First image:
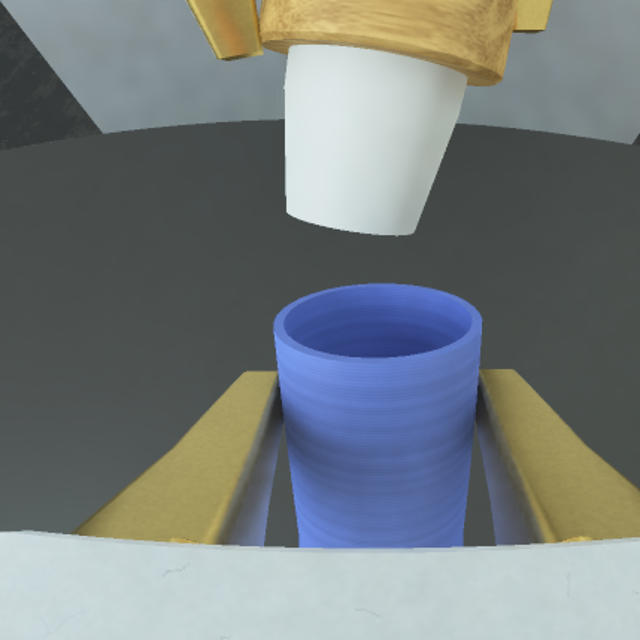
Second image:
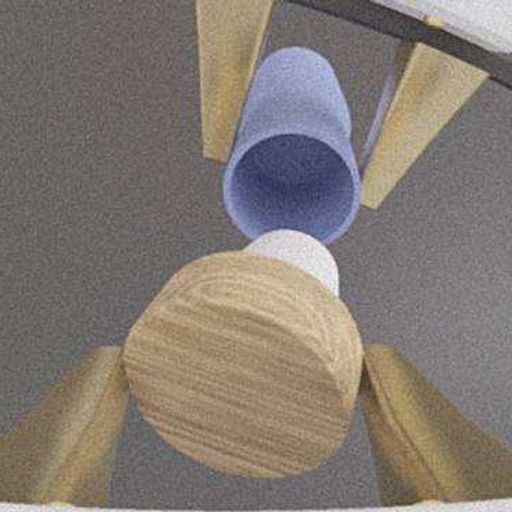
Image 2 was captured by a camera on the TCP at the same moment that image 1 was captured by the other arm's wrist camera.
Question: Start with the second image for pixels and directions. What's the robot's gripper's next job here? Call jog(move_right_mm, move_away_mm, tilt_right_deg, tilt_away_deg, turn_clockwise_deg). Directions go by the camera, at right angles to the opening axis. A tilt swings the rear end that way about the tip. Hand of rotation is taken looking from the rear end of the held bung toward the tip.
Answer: jog(-0.3, -15.0, 12, 1, 0)
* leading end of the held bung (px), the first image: (350, 218)
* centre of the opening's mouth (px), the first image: (377, 316)
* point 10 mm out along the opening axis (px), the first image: (376, 254)
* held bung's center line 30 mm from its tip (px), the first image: (381, 47)
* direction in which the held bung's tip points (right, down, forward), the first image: [-0.16, 0.86, 0.48]
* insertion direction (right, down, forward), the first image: [0.04, 0.86, 0.51]
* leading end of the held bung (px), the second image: (289, 274)
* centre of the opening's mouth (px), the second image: (292, 192)
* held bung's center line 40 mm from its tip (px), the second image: (235, 389)
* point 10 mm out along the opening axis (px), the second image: (291, 209)
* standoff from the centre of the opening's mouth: 12.6 mm
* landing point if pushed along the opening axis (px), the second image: (291, 248)
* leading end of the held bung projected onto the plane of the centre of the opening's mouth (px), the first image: (353, 287)
